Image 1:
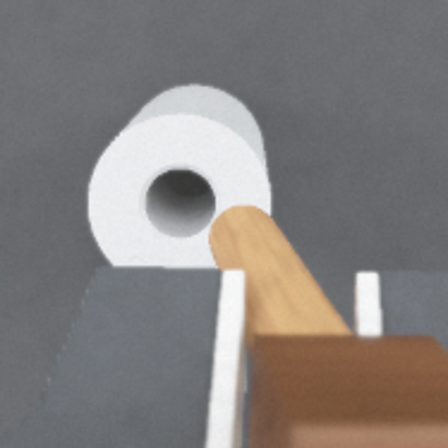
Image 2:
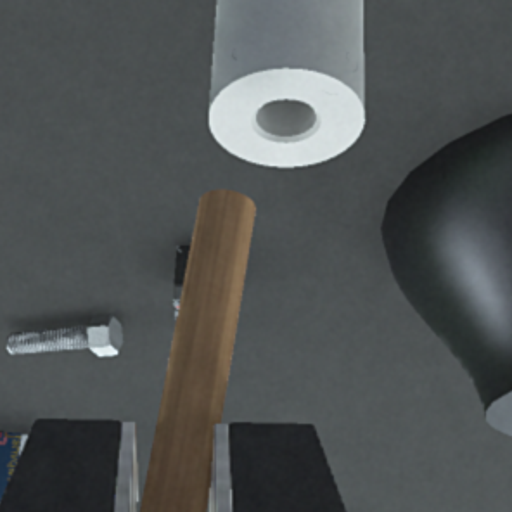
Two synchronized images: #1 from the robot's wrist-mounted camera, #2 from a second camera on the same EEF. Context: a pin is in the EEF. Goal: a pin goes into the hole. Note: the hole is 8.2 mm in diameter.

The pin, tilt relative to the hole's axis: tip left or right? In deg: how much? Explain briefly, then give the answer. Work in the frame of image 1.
Tip at (243,238)
50 mm back along its center line: (323,391)
If it were straight, that would be at (244,391)
The difference has a component of 78.8 px right
At about 15.59 px/mm, that's 78.8 / 15.59 = 5.1 mm
Its tail end leans asin(5.1 / 50) = 6° that way, so its tip points left
So: 6° left
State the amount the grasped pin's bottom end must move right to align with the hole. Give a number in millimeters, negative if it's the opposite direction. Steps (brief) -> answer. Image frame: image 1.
Tip at (243,238), hole at (180,204)
Gap along the axis ≈ 14.5 mm
Pushed straight in, it lands at (243,214)
Its miss has a component of 62.9 px right
Scale that way ≈ 8.68 px/mm
Offset = 62.9 / 8.68 = 7.2 mm
So: -7.2
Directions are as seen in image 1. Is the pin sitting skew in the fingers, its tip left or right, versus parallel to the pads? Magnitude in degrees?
9° left
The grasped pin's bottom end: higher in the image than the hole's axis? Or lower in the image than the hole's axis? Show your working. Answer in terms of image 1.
Tip at (243,238), hole at (180,204)
Gap along the axis ≈ 14.5 mm
Pushed straight in, it lands at (243,214)
Its miss has a component of 10.8 px toward the bottom of the picture
Scale that way ≈ 8.51 px/mm
Offset = 10.8 / 8.51 = 1.3 mm
So: lower
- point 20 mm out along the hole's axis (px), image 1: (170,238)
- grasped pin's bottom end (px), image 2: (227,205)
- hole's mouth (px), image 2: (285,121)
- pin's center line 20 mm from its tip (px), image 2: (202,348)
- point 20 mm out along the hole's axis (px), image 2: (282,252)
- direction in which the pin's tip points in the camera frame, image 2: [0.16, -0.91, 0.37]
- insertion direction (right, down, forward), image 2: [0.06, -0.93, 0.37]
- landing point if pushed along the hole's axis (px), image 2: (232,112)
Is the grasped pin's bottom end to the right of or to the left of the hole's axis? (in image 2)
left
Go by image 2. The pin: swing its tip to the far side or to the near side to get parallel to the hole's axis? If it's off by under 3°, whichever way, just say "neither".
neither
